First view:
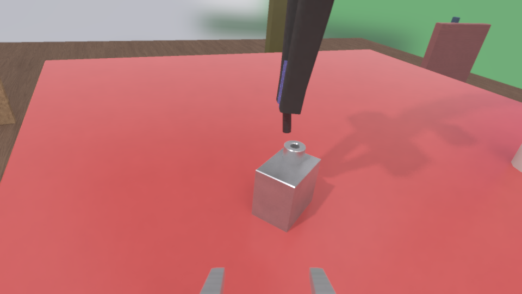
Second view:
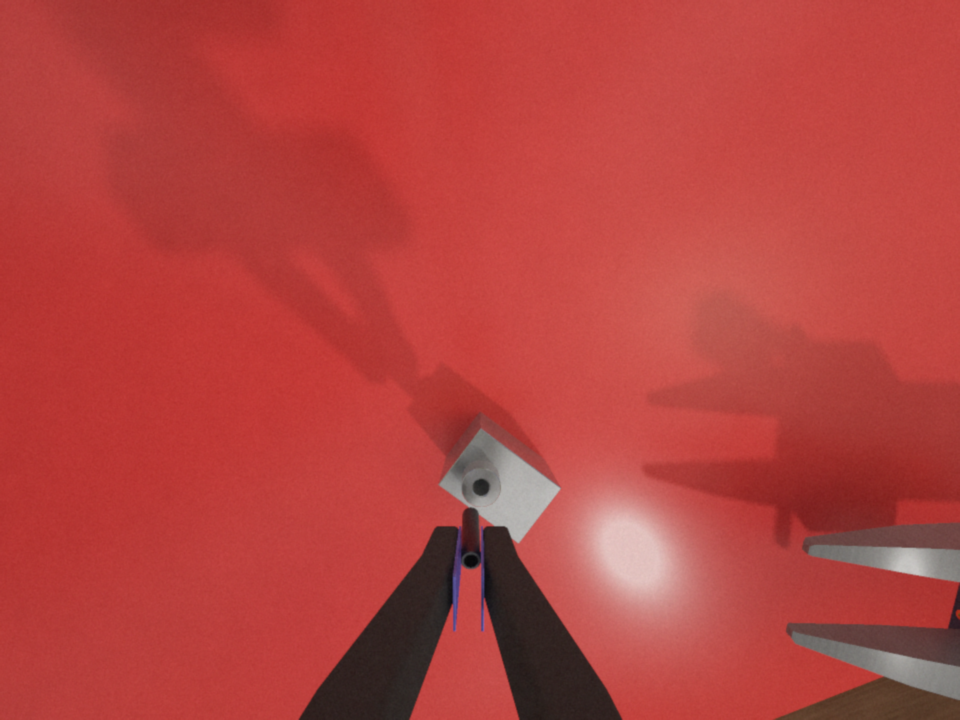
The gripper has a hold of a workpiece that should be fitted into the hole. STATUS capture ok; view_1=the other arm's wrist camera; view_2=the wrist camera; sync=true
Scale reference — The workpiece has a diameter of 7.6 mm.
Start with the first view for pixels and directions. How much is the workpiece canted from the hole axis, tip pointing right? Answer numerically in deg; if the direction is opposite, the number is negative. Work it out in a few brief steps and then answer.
Tip at (286, 131)
10 mm back along its center line: (286, 120)
If it were straight, that would be at (288, 120)
The difference has a component of 1.4 px left
At about 1.19 px/mm, that's 1.4 / 1.19 = 1.2 mm
Its back end leans asin(1.2 / 10) = 7° that way, so its tip points right
So: 7

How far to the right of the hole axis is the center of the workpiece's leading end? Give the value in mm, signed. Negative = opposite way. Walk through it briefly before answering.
Tip at (286, 131), hole at (295, 145)
Gap along the axis ≈ 11.3 mm
Pushed straight in, it lands at (285, 142)
Its miss has a component of 10.2 px left
Scale that way ≈ 1.15 px/mm
Offset = 10.2 / 1.15 = 8.9 mm
So: -8.9

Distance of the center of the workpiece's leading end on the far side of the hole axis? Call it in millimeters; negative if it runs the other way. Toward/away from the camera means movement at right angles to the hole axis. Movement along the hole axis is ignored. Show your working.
The first view: tip at (286, 131), hole at (295, 145)
The second view: tip at (470, 514), hole at (481, 487)
Let g be the gap along the axis, d the offset away from the first view's camera, and s the offset to the right in the first view
s ≈ -8.9 mm
In the first view it looks 11.1 mm out along the axis: 0.87 g + 0.5 d + 0.01 s = 11.1
In the second view it looks -5.0 mm across the axis (right is positive): -0.97 d + 0.26 s = -5.0
Solving: g = 11.3 mm, d = 2.8 mm
So: 2.8
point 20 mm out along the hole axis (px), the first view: (298, 125)
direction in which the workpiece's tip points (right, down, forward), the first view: [0.04, 0.84, 0.54]
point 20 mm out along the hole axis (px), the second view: (481, 505)
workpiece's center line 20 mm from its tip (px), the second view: (470, 543)
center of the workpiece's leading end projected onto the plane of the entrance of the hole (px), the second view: (471, 504)

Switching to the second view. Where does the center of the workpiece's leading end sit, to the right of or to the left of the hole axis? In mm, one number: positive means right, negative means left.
-4.7

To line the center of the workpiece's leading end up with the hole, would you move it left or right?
right
